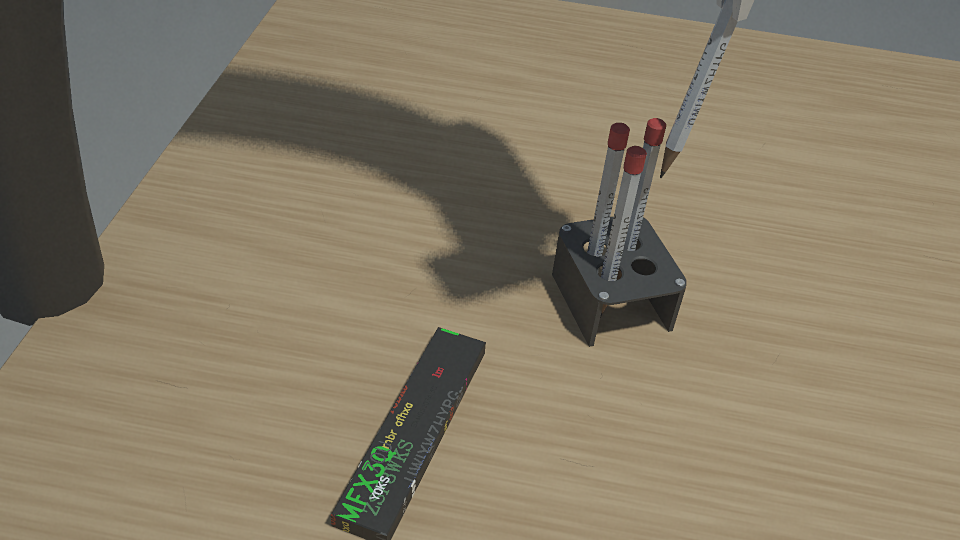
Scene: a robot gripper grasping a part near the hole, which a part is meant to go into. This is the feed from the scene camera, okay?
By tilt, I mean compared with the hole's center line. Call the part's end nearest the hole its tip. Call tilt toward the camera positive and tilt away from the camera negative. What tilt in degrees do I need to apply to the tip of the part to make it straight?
-8°

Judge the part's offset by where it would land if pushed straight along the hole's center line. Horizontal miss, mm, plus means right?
-3 mm

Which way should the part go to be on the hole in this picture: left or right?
right

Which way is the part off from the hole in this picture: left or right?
left

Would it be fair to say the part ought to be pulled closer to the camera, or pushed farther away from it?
pulled

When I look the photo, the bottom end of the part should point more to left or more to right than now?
right

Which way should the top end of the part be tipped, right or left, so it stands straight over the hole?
It should be tipped left.

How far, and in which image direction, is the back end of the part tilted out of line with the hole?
8° to the right
